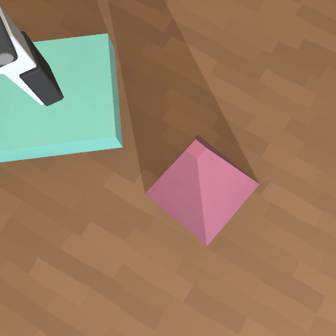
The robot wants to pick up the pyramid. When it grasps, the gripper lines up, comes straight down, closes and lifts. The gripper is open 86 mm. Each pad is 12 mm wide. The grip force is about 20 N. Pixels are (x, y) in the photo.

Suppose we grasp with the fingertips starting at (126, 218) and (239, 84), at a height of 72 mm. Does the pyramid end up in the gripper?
Yes.
